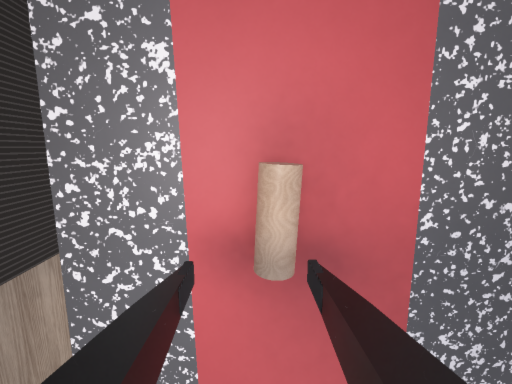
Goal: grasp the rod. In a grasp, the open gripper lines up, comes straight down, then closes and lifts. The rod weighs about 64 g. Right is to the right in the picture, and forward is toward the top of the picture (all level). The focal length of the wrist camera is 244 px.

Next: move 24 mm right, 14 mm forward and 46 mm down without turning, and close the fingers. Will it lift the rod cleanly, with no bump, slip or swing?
No.
